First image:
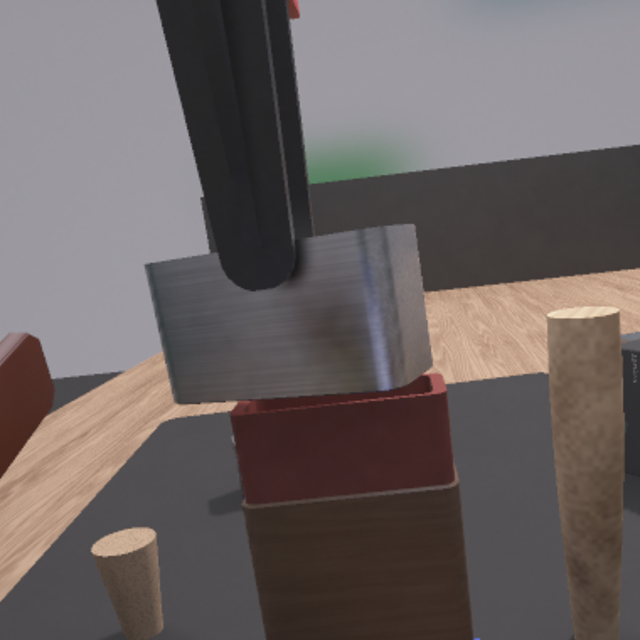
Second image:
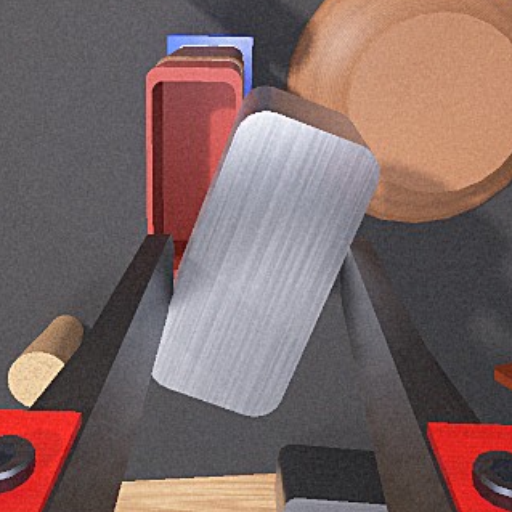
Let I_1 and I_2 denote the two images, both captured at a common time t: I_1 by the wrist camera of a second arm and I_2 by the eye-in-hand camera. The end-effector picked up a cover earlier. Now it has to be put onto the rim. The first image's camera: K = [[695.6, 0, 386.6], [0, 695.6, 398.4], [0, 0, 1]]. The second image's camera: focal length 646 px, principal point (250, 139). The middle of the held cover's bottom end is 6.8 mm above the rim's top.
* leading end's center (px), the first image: (303, 384)
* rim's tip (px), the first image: (339, 393)
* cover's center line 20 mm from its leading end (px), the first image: (287, 295)
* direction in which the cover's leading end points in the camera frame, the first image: [0.14, 0.97, 0.22]
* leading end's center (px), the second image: (260, 214)
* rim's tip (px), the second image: (193, 178)
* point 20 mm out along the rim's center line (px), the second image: (186, 203)
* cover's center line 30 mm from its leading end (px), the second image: (259, 269)
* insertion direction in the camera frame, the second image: [-0.02, -0.19, 0.98]
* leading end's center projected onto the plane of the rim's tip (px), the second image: (259, 205)
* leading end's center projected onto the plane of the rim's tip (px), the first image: (307, 413)
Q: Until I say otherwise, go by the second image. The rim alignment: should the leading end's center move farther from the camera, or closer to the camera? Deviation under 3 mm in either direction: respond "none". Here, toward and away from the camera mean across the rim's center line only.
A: closer
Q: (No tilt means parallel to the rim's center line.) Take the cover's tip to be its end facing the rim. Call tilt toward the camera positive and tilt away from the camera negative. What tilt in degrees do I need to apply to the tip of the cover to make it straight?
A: -2°
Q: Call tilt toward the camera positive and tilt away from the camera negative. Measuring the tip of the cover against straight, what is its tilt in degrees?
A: +2°
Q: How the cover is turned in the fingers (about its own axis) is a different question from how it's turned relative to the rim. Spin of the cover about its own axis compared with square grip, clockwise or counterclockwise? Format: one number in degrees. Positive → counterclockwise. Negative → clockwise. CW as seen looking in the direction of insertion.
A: -20
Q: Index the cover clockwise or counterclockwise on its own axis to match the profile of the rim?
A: counterclockwise
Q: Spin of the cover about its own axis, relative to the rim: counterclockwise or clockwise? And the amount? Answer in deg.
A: clockwise, 20 degrees
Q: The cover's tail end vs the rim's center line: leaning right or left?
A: left
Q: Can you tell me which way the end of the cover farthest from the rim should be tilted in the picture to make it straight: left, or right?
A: Right
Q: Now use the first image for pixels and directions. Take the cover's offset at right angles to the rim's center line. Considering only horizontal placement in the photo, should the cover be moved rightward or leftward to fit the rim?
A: It should be moved rightward.
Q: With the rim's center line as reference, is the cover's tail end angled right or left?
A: left
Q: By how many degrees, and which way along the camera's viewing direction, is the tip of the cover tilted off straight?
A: 2° toward the camera
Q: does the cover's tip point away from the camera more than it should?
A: no
